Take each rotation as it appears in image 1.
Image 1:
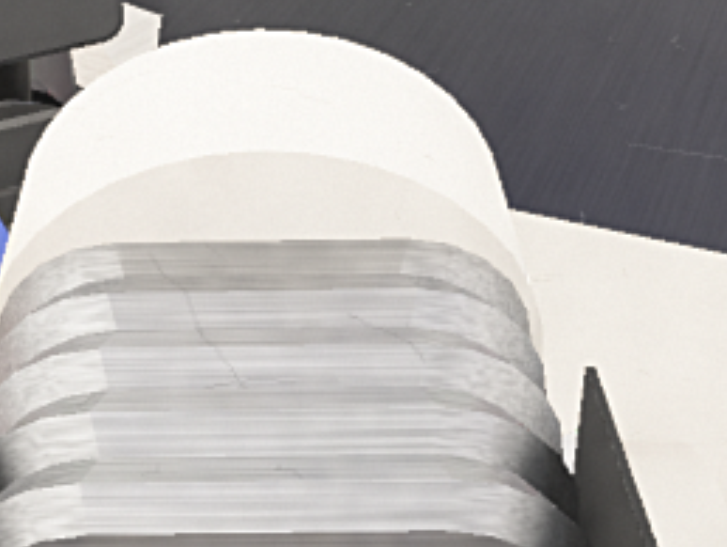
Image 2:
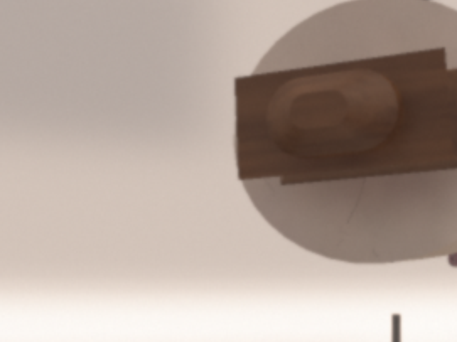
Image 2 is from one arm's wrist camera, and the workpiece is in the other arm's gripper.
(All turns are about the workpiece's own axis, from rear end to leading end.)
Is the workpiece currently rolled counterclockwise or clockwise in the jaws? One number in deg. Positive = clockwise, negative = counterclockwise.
0
